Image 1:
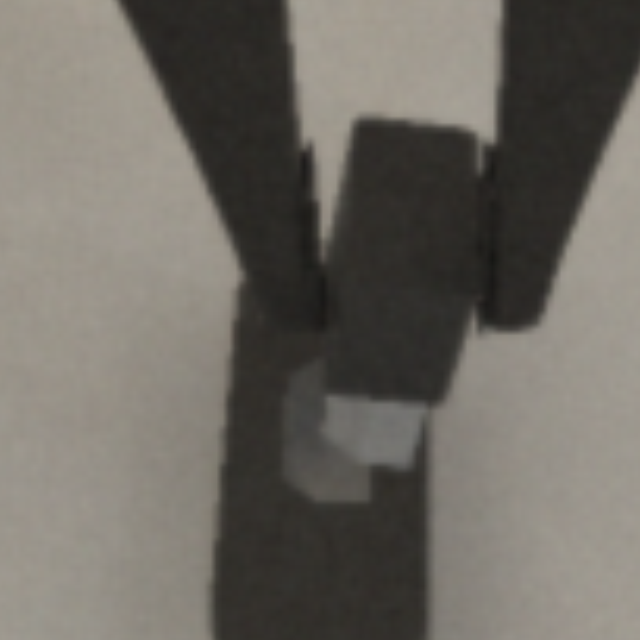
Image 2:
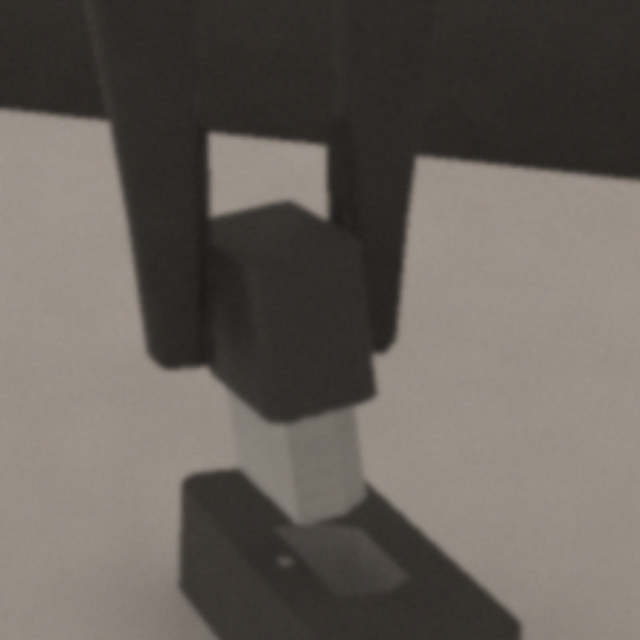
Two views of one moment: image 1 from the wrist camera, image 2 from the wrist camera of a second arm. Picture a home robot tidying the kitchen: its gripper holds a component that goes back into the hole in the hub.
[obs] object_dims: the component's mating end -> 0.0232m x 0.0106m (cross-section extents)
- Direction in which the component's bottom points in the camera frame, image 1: [-0.17, 0.64, 0.75]
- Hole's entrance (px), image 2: [344, 556]
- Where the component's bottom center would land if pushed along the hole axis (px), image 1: [369, 436]
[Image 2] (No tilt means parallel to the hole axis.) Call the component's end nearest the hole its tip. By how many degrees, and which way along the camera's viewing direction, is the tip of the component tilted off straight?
2.0° away from the camera
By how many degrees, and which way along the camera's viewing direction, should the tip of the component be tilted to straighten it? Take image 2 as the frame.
2.0° toward the camera
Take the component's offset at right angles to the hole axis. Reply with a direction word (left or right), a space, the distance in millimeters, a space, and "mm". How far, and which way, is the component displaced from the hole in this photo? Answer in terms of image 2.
left 5.6 mm
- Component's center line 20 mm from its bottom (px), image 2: [285, 345]
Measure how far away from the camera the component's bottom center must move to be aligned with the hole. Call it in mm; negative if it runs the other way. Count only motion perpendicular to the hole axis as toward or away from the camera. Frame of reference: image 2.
0.6
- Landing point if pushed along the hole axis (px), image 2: [302, 556]
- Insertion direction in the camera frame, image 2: [-0.02, 0.95, 0.32]
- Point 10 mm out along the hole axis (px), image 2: [348, 486]
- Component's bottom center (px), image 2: [305, 487]
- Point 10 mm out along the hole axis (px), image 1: [325, 378]
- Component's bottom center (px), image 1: [368, 388]
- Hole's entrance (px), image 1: [328, 426]
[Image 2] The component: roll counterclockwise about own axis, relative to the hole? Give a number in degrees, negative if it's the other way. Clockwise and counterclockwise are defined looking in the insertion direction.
0.0
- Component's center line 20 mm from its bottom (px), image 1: [393, 288]
